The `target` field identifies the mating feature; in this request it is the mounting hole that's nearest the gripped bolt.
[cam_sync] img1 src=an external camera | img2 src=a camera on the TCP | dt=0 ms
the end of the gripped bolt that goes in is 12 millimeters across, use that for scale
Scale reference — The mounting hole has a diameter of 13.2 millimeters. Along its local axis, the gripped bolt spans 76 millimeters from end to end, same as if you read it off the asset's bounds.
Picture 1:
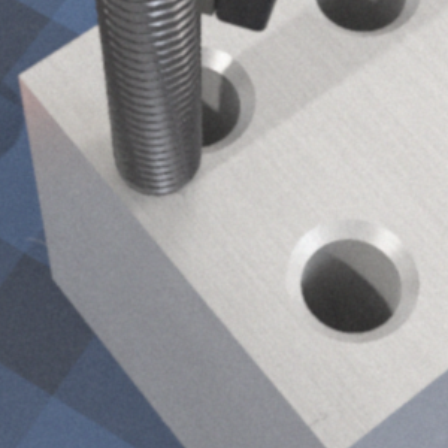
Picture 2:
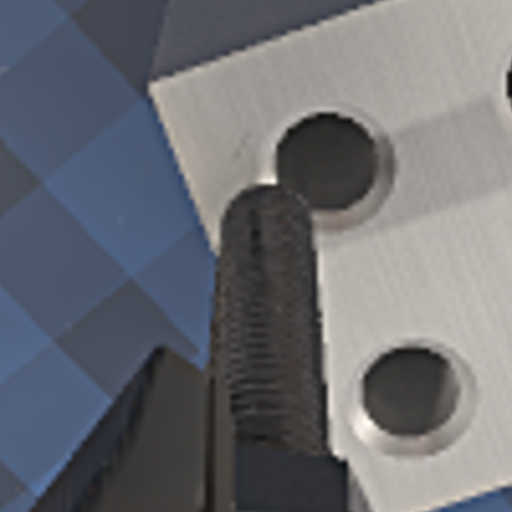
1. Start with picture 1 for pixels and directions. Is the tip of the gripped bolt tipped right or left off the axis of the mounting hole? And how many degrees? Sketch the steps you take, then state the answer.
Tip at [157, 157]
30 mm back along its center line: [151, 52]
If it were straight, that would be at [156, 41]
The difference has a component of 4.2 px left
At about 8.54 px/mm, that's 4.2 / 8.54 = 0.5 mm
Its tail end leans asin(0.5 / 30) = 1° that way, so its tip points right
=> Right, 1°

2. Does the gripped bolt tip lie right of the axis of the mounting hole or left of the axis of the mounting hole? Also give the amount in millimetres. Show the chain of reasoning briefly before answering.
Tip at [157, 157], mounting hole at [193, 99]
Gap along the axis ≈ 0.4 mm
Pushed straight in, it lands at [157, 158]
Its miss has a component of 35.0 px left
Scale that way ≈ 7.37 px/mm
Offset = 35.0 / 7.37 = 4.7 mm
=> Left, 4.7 mm

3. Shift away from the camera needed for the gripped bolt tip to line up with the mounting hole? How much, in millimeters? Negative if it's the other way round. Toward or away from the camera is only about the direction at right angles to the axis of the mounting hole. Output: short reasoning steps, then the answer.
Picture 1: tip at [157, 157], mounting hole at [193, 99]
Picture 2: tip at [267, 225], mounting hole at [326, 168]
Let g be the gap along the axis, d the offset away from picture 1's camera, and s the offset to the right in picture 1
s ≈ -4.7 mm
In picture 1 it looks -7.9 mm out along the axis: 0.48 g + 0.87 d + 0.02 s = -7.9
In picture 2 it looks 5.4 mm out along the axis: 0.31 g - 0.82 d + 0.48 s = 5.4
Solving: g = 0.4 mm, d = -9.2 mm
=> 9.2

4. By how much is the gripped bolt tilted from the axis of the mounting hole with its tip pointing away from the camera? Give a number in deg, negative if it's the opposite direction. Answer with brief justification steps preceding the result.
If it were straight, the gripped bolt would be seen about 27° from end-on
It's seen about 24° from end-on
Its tail end leans 27 - 24 = 3° towards the camera, so its tip points away from the camera
=> 3
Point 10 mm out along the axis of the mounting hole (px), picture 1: [194, 62]
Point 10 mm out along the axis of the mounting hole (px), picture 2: [332, 194]
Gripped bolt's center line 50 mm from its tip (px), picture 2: [264, 440]
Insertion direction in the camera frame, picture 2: [-0.02, -0.26, 0.97]
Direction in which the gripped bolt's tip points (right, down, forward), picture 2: [0.01, -0.30, 0.95]
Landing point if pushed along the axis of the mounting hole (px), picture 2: [267, 224]

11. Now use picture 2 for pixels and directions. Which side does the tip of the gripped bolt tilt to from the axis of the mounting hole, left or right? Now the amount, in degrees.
Right, 2°

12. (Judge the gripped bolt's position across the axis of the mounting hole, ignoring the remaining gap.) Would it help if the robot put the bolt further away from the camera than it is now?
No

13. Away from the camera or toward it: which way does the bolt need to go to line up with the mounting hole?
toward
